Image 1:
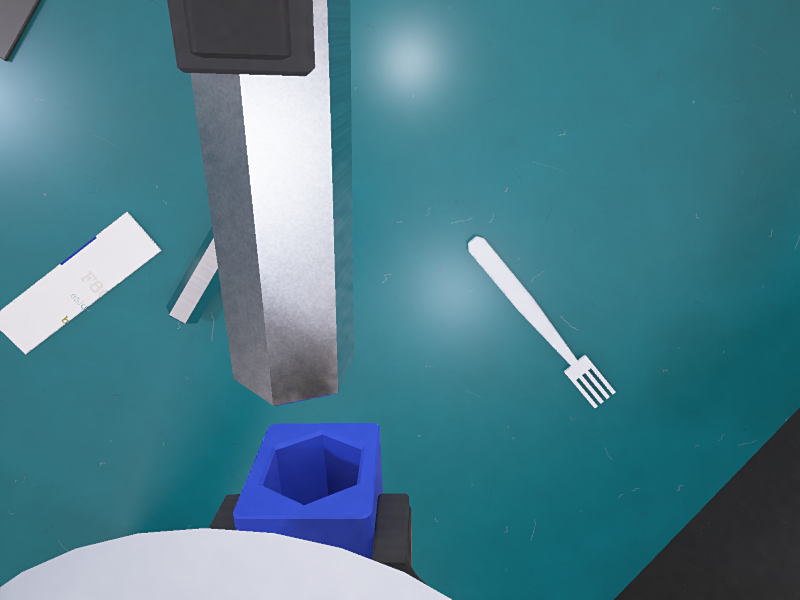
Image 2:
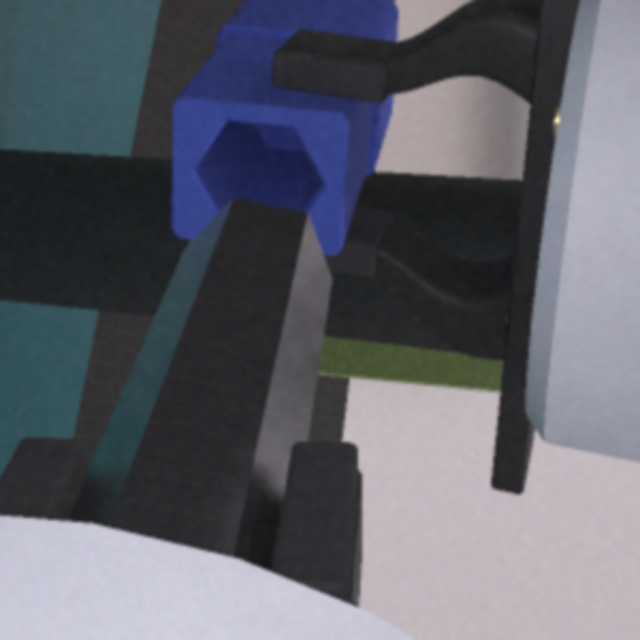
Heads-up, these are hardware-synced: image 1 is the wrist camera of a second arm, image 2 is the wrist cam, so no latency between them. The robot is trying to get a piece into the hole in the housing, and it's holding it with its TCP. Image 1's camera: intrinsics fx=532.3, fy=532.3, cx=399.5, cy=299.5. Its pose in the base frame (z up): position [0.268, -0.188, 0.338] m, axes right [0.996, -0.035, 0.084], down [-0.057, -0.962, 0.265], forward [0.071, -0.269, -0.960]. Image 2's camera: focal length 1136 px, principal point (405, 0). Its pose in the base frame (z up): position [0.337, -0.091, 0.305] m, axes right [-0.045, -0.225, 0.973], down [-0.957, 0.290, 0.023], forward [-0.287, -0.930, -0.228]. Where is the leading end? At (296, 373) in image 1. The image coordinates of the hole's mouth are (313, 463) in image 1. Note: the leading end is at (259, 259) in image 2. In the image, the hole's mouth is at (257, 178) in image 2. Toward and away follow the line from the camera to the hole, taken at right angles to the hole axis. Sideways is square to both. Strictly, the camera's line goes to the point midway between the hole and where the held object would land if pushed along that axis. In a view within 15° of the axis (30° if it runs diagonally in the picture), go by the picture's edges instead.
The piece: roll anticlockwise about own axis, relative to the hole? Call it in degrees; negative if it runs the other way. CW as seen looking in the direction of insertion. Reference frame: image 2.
-9

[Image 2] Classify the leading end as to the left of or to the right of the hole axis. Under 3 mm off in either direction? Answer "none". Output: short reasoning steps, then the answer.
Leading end at (259, 259), hole at (257, 178)
Gap along the axis ≈ 25.0 mm
Pushed straight in, it lands at (294, 181)
Its miss has a component of 34.8 px to the right
Scale that way ≈ 6.13 px/mm
Offset = 34.8 / 6.13 = 5.7 mm
=> right

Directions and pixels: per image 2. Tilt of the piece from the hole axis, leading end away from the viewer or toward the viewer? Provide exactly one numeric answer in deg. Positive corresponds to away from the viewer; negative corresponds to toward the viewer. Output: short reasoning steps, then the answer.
If it were straight, the piece would be seen about 33° from end-on
It's seen about 28° from end-on
Its back end leans 33 - 28 = 5° toward the viewer, so its leading end points away from the viewer
=> 5
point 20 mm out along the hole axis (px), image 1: (304, 379)
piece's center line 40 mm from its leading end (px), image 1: (279, 142)
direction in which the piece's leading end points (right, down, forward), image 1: [-0.03, 0.88, 0.47]
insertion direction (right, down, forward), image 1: [0.03, 0.92, 0.38]
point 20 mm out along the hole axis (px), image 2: (226, 238)
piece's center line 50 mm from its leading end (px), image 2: (192, 493)
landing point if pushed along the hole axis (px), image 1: (309, 484)
